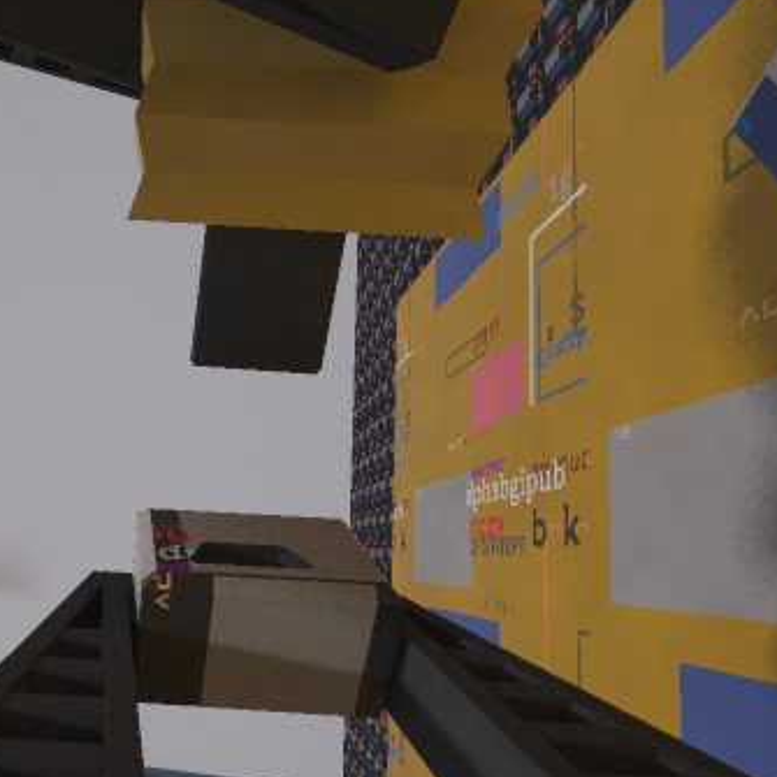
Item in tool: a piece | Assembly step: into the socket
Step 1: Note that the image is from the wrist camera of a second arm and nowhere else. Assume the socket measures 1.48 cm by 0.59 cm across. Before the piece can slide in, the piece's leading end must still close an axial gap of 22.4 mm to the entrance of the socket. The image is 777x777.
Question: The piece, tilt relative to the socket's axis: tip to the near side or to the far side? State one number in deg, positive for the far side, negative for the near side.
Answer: 0

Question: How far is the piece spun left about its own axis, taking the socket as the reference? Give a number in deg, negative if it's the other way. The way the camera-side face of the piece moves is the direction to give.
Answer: 2

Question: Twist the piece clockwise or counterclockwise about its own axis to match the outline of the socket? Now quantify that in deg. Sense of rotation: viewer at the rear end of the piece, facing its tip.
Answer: 2° counterclockwise

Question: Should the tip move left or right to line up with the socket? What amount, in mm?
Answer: 2.4 mm right

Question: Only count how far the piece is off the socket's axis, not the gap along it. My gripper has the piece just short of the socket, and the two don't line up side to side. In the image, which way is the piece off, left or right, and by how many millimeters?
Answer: Left, 2.4 mm

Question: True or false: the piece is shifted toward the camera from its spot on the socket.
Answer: False

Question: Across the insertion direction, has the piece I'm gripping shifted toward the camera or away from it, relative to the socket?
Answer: It has shifted away from the camera.

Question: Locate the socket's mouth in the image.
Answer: (248, 554)

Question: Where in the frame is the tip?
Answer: (251, 365)

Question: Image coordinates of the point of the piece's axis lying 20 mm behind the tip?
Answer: (279, 174)

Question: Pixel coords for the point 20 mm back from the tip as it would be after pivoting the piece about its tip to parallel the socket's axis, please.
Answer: (275, 174)

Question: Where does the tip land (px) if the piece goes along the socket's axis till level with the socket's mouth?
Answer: (229, 542)

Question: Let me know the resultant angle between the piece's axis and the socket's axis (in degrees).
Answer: 1
